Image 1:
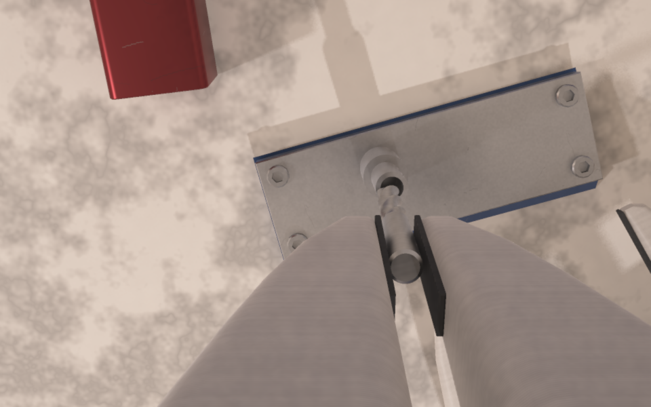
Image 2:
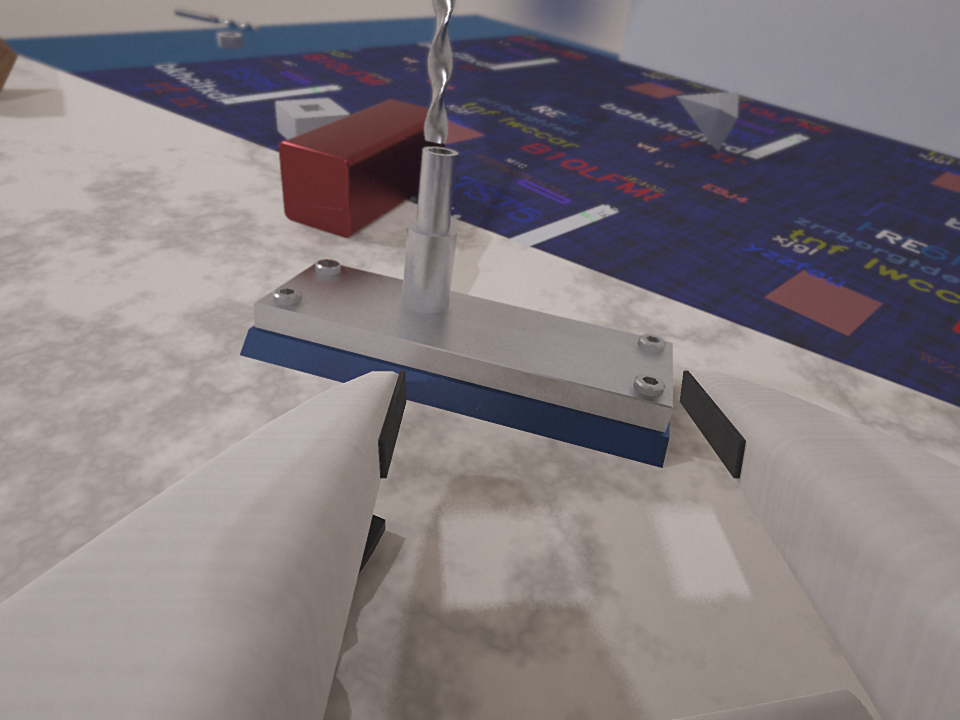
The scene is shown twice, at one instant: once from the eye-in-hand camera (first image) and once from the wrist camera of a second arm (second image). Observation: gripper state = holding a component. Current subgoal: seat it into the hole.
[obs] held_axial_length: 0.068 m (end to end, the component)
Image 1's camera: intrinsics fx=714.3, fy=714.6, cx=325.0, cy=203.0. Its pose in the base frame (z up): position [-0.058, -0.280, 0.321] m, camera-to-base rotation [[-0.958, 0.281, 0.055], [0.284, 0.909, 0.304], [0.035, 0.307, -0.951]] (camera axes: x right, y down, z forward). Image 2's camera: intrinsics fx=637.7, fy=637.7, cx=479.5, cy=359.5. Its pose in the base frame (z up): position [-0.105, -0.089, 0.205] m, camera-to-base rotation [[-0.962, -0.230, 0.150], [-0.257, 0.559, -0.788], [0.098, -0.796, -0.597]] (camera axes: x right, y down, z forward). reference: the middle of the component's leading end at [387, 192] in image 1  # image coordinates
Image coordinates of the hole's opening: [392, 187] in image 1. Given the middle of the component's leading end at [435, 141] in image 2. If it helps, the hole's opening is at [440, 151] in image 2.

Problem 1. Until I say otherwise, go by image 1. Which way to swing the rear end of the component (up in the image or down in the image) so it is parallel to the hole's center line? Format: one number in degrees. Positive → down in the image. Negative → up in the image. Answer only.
0
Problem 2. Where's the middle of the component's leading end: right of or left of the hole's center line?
left
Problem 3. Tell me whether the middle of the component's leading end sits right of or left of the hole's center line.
left
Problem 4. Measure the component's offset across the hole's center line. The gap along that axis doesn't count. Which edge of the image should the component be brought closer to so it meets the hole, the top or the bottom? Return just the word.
top
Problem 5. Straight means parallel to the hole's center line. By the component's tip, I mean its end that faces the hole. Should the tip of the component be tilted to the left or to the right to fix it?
The tip should be tilted to the left.
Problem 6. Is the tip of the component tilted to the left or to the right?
The tip is tilted to the right.
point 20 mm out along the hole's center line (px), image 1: [400, 203]
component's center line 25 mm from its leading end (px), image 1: [392, 212]
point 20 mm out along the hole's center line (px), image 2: [450, 53]
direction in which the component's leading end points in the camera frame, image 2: [-0.10, 0.88, 0.46]
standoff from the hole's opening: 2 mm
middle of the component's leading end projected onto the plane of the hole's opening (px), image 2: [434, 150]
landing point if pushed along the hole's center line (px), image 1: [387, 190]
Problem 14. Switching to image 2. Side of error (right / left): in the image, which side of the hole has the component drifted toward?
Left
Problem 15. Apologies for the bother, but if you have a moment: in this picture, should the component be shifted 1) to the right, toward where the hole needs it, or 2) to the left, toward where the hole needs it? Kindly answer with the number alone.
1
